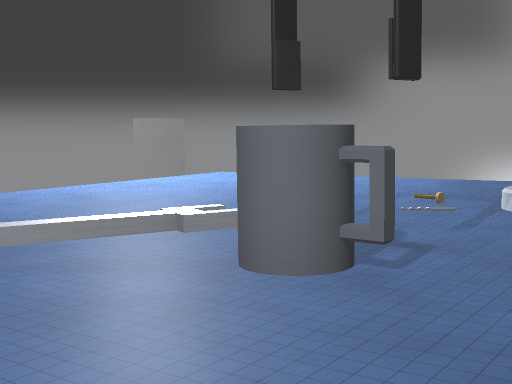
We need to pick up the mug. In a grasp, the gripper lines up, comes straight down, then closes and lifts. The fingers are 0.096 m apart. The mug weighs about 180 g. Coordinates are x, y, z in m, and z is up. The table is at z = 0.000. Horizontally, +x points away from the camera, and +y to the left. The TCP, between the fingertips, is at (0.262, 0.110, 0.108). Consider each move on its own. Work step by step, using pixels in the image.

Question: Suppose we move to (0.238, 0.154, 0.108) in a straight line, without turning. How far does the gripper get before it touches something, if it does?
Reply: Path of the gripper's tip: (339, 85) to (270, 83)
Height above the table: 0.108 m to 0.108 m
Nothing is in the way.
Answer: All the way

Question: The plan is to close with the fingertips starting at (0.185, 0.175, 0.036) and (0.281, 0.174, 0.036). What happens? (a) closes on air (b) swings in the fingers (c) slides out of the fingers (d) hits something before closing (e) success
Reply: Open fingertips: (234, 216) and (240, 197)
Their height above the table: 0.036 m
Way in: clear.
The fingers overlap it by 0.047 m from their tips.
They meet a corner or a slope.
That's too steep for friction to hold.
Answer: c

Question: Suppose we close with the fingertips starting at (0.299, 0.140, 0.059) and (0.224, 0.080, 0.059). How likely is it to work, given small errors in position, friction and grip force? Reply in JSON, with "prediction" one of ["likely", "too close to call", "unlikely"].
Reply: Open fingertips: (289, 161) and (400, 166)
Their height above the table: 0.059 m
Way in: clear.
The fingers overlap it by 0.024 m from their tips.
They only catch its edge, so the first finger pushes it aside.
Answer: {"prediction": "unlikely"}

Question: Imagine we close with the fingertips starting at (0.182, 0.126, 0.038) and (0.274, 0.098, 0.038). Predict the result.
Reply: Open fingertips: (329, 212) and (356, 194)
Their height above the table: 0.038 m
Way in: clear.
The fingers overlap it by 0.045 m from their tips.
Width at the pads: 0.057 m
Once gripped, the pads press on it head-on.
Weight: about 180 g
Center of mass: (304, 204), 0.023 m horizontally from the middle of where it's gripped
The pads can hold that.
Answer: It's held firmly, and lifts cleanly.

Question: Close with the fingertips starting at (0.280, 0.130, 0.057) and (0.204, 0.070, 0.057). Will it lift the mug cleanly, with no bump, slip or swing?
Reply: Open fingertips: (306, 164) and (426, 170)
Their height above the table: 0.057 m
Way in: clear.
The fingers overlap it by 0.026 m from their tips.
They only catch its edge, so the first finger pushes it aside.
Answer: No
